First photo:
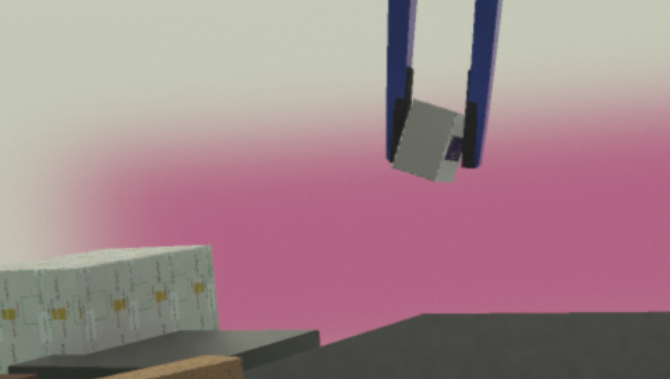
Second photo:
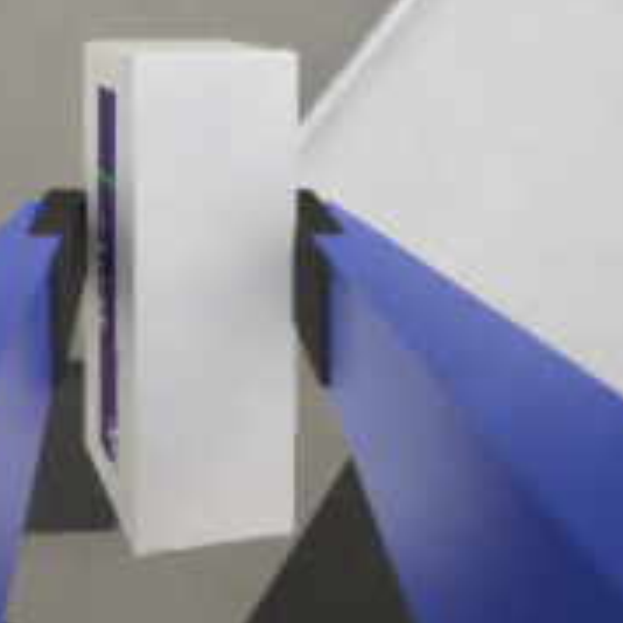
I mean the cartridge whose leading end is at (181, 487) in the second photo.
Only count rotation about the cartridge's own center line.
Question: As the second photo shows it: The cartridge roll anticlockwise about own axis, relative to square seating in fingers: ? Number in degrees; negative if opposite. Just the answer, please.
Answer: 14

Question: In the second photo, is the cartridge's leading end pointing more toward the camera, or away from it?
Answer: away

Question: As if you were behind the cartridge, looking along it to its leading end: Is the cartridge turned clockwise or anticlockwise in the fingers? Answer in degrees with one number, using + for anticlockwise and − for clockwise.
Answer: 14

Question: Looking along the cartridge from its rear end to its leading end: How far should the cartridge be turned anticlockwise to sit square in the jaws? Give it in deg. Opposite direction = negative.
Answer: -14
